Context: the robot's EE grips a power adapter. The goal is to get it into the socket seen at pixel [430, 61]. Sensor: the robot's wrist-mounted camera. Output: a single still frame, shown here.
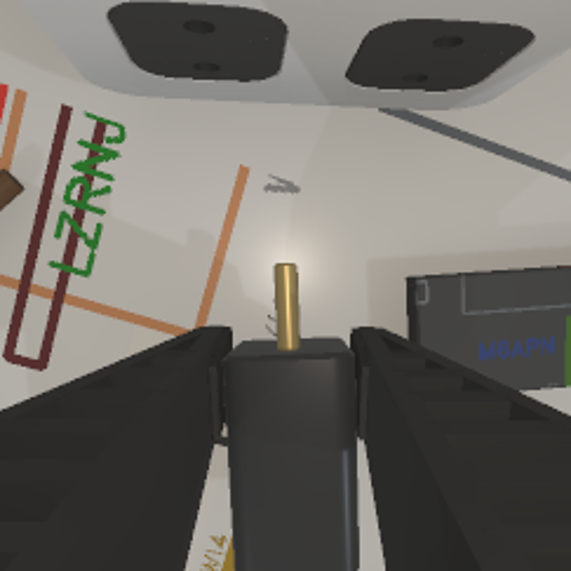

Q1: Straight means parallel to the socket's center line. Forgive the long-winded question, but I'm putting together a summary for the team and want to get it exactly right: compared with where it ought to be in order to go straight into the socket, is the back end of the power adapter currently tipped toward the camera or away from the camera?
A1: Toward
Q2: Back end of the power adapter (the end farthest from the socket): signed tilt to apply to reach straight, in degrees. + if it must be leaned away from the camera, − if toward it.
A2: 2°
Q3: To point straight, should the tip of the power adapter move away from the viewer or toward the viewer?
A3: toward
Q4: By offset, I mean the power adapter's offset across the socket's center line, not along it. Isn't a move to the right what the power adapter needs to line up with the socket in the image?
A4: Yes
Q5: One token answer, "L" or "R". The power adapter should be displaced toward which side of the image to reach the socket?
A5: R
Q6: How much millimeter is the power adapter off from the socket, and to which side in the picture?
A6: 26.7 mm to the left
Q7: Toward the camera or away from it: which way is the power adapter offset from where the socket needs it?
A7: Away
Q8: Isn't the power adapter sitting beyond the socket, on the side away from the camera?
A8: Yes
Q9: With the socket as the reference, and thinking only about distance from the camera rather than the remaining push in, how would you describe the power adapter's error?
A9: Further from the camera than the target
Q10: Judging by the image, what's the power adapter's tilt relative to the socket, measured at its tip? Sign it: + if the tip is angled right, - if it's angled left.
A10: -3°
